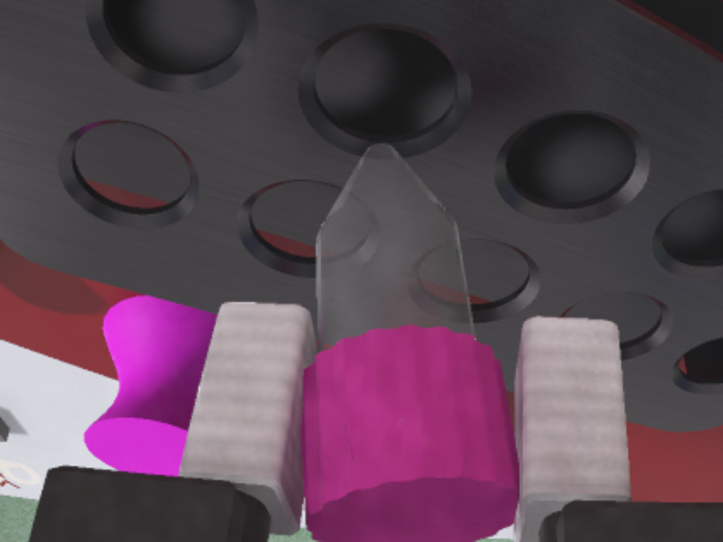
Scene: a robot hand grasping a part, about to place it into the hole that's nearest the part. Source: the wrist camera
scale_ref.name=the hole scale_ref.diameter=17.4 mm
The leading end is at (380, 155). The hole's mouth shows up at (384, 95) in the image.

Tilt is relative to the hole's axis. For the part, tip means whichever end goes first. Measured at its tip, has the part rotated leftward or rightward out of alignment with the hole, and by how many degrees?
Leftward, 7°
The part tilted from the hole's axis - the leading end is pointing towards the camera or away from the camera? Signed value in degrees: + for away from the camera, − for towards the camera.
-1
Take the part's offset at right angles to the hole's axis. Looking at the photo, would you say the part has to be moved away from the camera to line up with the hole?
No
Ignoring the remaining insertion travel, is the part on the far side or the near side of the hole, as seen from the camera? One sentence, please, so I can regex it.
It is on the far side.
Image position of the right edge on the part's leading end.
(396, 155)
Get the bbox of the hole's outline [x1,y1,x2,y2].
[311, 35, 457, 149]
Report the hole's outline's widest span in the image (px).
146 px
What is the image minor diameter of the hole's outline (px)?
114 px
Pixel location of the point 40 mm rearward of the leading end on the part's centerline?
(408, 452)
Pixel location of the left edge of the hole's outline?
(311, 90)
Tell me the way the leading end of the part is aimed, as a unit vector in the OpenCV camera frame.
[-0.16, -0.85, 0.51]
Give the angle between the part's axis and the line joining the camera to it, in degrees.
43°
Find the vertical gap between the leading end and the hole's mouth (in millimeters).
2.1 mm
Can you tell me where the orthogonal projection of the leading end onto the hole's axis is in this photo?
(383, 106)
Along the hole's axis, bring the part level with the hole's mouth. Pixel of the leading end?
(381, 144)
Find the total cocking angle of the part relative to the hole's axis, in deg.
7°
